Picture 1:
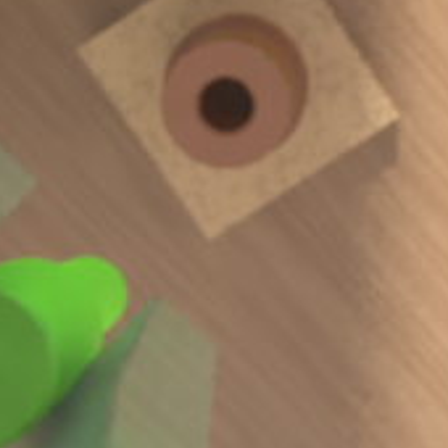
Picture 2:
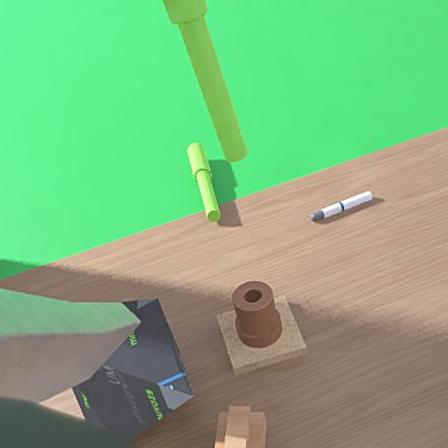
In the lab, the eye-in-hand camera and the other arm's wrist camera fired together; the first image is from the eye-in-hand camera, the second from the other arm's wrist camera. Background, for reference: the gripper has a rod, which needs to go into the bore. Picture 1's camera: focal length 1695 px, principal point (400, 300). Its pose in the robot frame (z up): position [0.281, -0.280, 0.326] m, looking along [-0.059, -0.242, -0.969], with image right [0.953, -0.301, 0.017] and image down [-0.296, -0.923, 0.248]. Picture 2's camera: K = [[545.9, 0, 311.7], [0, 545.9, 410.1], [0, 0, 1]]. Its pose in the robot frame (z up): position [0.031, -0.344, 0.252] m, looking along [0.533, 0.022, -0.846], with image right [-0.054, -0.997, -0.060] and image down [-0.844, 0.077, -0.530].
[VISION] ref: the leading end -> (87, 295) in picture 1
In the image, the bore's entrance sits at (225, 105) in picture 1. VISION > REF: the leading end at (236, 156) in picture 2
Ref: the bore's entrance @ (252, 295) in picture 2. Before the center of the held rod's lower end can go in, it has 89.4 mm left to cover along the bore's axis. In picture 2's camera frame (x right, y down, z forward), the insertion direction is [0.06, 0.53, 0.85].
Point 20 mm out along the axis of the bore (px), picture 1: (215, 122)
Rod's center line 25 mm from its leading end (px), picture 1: (62, 310)
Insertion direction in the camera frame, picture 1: [-0.02, -0.25, 0.97]
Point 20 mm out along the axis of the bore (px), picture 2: (246, 267)
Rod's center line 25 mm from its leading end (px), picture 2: (214, 89)
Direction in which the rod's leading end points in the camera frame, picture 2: [0.22, 0.60, 0.77]
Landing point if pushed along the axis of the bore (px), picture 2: (266, 311)
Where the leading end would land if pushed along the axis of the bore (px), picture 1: (171, 168)
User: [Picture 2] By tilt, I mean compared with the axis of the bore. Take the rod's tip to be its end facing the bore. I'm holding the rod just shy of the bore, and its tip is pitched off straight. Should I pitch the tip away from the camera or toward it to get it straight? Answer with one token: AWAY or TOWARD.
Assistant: AWAY
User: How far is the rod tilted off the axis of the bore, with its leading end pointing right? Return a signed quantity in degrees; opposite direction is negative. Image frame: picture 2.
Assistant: 8
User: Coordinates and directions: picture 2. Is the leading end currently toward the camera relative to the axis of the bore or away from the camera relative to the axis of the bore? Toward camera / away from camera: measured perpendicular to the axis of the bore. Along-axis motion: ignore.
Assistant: Toward
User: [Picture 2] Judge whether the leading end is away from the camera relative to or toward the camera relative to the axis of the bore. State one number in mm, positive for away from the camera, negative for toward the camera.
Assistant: -13.4
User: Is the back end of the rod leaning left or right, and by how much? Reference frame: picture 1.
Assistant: Right, 3°
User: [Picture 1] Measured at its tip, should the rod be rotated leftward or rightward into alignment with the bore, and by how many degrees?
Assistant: Rightward, 3°
